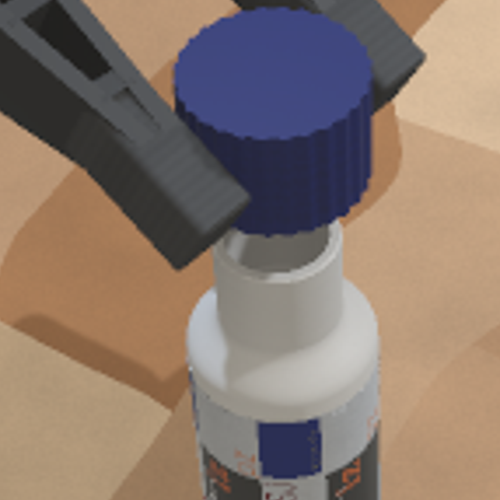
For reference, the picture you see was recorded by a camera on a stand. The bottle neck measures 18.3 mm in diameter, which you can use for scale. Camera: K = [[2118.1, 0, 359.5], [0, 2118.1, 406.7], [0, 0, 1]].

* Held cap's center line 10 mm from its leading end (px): [274, 113]
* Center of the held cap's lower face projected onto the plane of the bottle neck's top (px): [281, 236]
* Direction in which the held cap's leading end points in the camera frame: [0.01, 0.64, 0.77]
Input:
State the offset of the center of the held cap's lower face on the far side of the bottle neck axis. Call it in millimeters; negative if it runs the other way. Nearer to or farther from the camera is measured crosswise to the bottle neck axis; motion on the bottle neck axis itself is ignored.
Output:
-0.5
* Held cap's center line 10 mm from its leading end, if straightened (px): [274, 113]
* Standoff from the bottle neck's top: 13.0 mm
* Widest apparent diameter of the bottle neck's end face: 131 px
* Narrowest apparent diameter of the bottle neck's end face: 93 px
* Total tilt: 0°
